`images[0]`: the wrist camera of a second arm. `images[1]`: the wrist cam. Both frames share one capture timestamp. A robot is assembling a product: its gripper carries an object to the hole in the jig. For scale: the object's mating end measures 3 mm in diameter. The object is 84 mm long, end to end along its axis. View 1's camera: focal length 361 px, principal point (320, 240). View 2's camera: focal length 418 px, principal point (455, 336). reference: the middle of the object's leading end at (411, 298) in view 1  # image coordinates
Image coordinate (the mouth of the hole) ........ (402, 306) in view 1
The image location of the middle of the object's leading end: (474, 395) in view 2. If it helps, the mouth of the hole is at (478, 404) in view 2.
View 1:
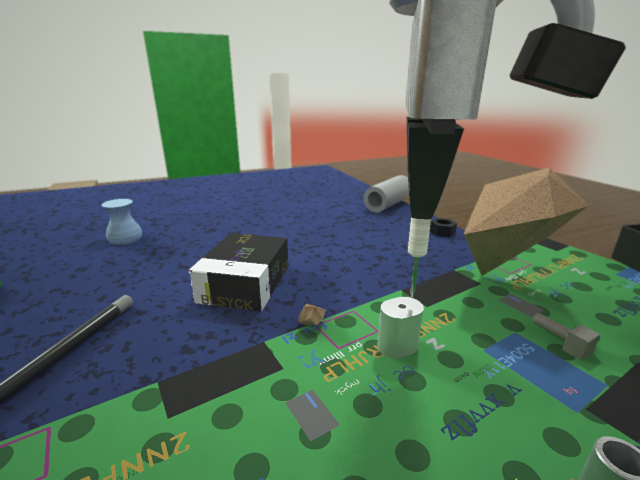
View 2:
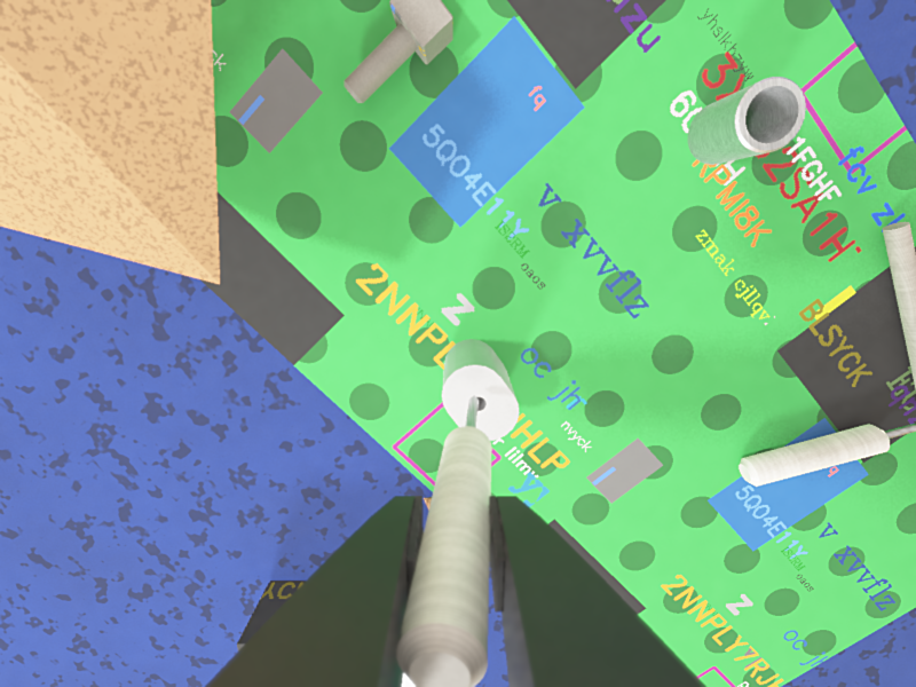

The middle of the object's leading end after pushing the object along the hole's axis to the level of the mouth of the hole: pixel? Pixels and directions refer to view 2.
(473, 388)
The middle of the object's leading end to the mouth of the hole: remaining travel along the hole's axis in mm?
5.9 mm
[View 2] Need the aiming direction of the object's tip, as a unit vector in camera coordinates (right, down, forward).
[0.09, -0.26, 0.96]
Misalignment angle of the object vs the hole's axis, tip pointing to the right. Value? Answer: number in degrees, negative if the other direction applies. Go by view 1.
0
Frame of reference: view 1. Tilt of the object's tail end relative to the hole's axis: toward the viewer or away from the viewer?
away
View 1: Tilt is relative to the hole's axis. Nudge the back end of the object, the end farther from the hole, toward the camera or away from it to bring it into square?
Toward the camera
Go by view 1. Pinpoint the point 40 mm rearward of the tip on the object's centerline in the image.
(418, 238)
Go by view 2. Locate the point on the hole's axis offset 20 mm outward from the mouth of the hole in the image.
(482, 433)
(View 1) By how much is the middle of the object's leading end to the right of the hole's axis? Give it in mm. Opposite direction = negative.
+5.4
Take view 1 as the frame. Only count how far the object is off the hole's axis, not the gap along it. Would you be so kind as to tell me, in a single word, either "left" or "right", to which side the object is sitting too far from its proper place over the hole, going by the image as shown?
right
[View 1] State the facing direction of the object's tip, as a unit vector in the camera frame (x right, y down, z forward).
[-0.02, 0.95, 0.32]
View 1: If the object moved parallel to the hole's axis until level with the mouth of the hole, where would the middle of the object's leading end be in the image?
(410, 305)
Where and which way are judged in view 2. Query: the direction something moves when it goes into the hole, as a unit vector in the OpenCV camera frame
[0.00, -0.26, 0.97]
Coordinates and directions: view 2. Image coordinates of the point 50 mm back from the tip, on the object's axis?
(461, 496)
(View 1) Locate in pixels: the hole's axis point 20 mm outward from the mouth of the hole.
(405, 279)
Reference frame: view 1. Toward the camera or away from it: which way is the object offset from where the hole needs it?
Away
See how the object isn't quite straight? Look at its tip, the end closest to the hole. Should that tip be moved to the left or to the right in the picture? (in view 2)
Left
